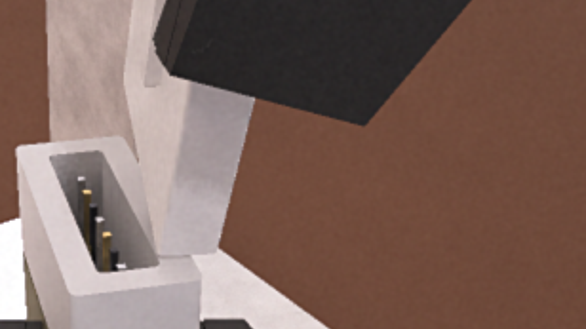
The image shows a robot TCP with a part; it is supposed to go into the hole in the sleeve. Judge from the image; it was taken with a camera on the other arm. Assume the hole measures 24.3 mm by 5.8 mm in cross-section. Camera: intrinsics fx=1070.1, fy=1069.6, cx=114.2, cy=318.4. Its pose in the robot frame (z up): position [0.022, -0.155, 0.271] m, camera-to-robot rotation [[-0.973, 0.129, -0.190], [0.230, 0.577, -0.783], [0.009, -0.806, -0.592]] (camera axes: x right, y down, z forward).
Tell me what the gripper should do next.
Swing the part's rear end 5° left and 18° away from the camera, pivoting on its leading end. Roll it 5° counterclockwise, as seen from its rear end. Shift the part 6.4 mm left and 1.5 mm toward the camera. Then slide it straight in.
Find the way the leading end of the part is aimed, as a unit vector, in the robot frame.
[0.01, -0.30, -0.96]
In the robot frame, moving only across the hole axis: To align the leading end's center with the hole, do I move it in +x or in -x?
+x
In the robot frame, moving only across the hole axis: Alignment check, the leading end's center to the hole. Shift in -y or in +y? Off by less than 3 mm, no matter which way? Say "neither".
neither
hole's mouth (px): (99, 205)
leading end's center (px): (166, 162)
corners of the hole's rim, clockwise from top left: (47, 155), (101, 149), (161, 266), (97, 274)
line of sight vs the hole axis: 62°
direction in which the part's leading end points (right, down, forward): [-0.09, 0.60, 0.79]
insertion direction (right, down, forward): [0.00, 0.82, 0.57]
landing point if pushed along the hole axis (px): (165, 199)
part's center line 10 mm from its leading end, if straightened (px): (169, 62)
